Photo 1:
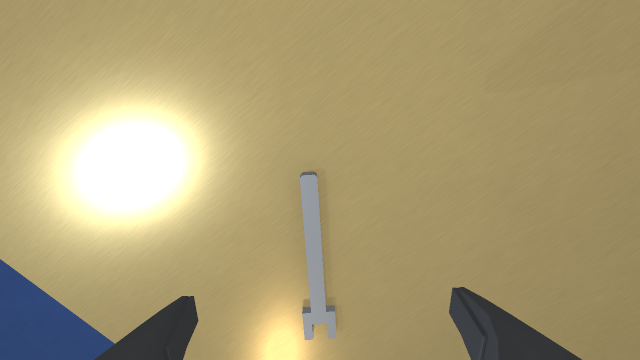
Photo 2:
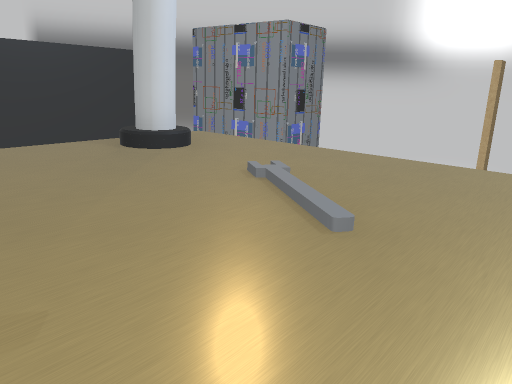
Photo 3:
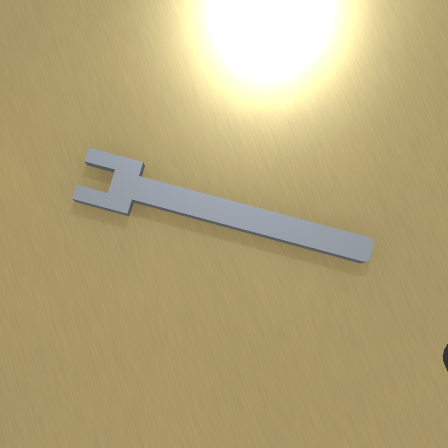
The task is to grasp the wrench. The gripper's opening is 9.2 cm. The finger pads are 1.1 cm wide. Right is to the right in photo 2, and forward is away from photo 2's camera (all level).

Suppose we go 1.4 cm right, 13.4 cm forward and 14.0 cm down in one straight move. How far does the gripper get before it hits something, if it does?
All the way
